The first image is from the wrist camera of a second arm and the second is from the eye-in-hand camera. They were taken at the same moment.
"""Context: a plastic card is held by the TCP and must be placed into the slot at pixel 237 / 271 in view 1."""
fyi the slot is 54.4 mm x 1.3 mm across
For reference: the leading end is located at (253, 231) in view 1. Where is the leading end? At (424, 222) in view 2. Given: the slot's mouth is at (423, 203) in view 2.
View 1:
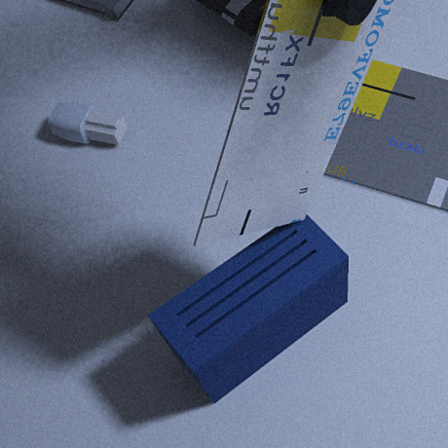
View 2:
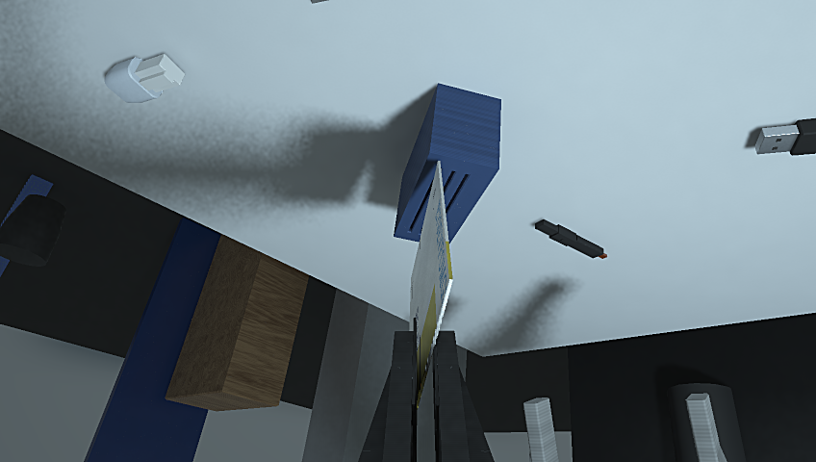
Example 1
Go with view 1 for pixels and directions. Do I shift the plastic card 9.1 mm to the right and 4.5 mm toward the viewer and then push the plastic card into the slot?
No. That move goes the wrong way. Swing the plastic card's rear end 29° to the left and 19° toward the viewer, pivoting on its leading end. Twist it 4° clockwise, as seen from its rear end. Shift the plastic card 9.1 mm to the left and 4.5 mm toward the viewer. Then push it straight in.
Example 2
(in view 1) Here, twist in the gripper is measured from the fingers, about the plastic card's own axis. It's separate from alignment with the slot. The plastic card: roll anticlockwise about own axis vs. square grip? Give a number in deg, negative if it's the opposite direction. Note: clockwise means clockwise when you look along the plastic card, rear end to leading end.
-12
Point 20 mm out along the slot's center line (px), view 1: (228, 241)
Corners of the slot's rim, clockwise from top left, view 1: (177, 311), (292, 231), (294, 233), (179, 314)
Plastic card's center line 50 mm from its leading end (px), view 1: (304, 94)
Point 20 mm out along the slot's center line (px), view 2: (418, 243)
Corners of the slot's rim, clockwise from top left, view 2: (437, 169), (440, 170), (411, 231), (408, 230)
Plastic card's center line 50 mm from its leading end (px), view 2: (425, 290)
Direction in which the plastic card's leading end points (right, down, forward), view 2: [0.02, -0.44, 0.90]
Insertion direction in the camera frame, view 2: [0.11, -0.86, 0.49]
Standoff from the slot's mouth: 15.5 mm
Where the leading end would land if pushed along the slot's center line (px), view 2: (428, 191)
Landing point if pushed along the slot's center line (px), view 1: (259, 255)
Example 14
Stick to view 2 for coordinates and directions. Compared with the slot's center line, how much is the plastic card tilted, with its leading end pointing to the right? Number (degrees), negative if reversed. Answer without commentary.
-3
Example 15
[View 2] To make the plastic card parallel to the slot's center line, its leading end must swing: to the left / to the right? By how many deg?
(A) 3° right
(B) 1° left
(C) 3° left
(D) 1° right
A
